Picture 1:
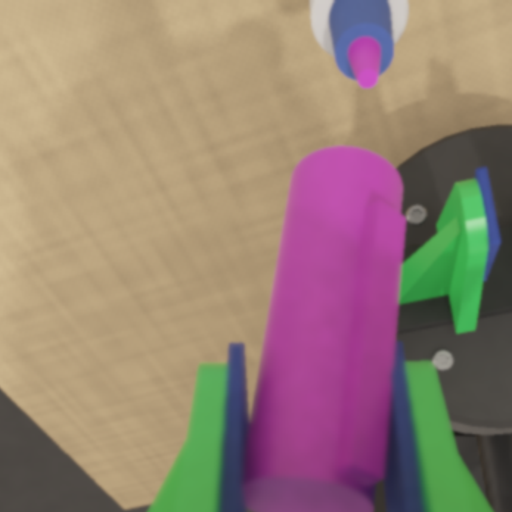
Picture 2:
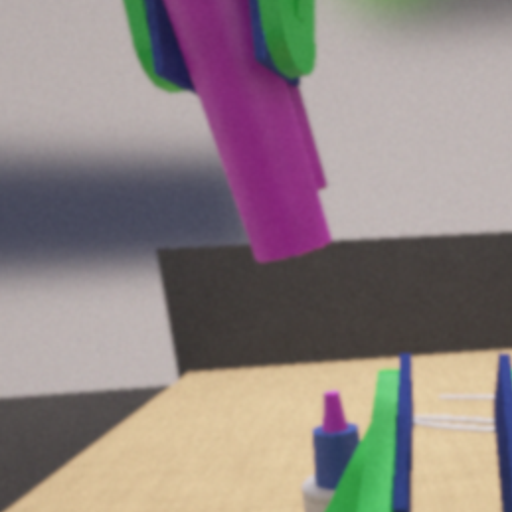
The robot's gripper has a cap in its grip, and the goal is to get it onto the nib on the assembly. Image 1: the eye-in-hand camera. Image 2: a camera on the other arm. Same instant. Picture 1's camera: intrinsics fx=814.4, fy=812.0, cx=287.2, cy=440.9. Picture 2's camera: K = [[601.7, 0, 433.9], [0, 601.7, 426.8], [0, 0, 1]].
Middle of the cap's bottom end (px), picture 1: (346, 186)
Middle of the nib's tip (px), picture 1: (367, 78)
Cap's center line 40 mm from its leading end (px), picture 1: (312, 447)
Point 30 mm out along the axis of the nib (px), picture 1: (383, 196)
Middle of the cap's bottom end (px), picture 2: (295, 250)
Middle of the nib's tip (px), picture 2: (331, 392)
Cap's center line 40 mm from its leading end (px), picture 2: (218, 15)
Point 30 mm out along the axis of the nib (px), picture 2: (316, 242)
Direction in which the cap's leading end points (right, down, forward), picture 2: [0.23, 0.87, 0.43]
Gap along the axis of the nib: 28.8 mm
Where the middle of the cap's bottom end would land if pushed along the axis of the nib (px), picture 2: (310, 391)
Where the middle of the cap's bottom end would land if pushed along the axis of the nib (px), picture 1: (336, 74)
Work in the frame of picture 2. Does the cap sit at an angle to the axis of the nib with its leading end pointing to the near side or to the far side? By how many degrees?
Far side, 7°
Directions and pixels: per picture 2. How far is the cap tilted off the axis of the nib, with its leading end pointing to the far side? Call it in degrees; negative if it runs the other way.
7
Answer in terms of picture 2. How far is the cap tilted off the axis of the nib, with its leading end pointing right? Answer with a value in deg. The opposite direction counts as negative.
12
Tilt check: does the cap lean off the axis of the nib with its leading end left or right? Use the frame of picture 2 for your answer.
Right
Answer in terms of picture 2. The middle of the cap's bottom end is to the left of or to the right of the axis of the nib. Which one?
Left
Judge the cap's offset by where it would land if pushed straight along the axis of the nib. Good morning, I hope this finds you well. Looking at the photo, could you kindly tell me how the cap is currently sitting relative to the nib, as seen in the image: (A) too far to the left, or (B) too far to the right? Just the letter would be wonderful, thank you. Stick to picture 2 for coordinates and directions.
A
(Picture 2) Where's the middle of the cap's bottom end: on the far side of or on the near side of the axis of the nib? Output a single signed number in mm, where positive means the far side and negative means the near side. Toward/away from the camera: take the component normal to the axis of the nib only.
2.8
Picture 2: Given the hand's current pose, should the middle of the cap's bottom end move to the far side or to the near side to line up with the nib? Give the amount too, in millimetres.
Near side, 2.8 mm
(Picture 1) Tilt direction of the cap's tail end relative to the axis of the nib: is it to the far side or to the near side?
Far side
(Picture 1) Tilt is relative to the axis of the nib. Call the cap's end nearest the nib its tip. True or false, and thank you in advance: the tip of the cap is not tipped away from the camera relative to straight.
True
